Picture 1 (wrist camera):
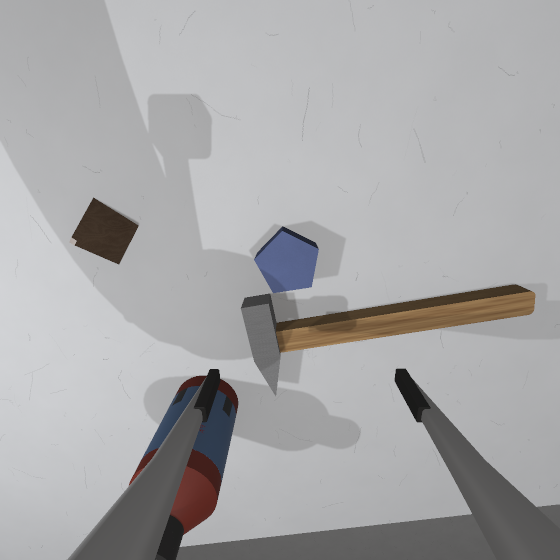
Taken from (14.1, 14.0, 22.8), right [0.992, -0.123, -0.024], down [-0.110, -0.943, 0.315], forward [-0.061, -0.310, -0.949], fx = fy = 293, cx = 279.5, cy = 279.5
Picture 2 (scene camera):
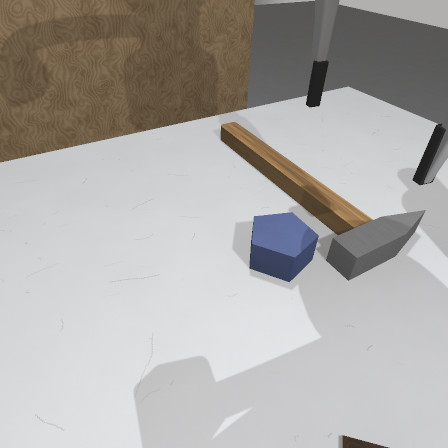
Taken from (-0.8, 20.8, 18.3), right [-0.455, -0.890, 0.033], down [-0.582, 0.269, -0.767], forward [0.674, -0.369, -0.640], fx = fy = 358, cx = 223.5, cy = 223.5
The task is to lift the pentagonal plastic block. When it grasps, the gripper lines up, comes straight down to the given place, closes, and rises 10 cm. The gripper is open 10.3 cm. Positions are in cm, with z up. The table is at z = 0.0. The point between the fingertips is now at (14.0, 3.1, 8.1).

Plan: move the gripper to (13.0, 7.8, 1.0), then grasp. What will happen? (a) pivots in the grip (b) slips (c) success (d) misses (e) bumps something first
c

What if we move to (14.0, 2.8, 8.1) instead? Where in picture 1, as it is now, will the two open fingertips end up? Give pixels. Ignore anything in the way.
(221, 379) and (394, 378)

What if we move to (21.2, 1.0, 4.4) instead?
(333, 358) and (478, 358)

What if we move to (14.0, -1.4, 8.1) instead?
(233, 434) and (394, 434)

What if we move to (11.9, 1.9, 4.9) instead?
(204, 364) and (348, 363)

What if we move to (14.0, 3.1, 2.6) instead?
(235, 330) and (369, 329)

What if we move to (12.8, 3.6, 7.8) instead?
(200, 366) and (372, 366)

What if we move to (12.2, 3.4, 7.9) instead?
(191, 371) and (362, 370)

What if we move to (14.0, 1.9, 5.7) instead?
(231, 368) and (382, 368)
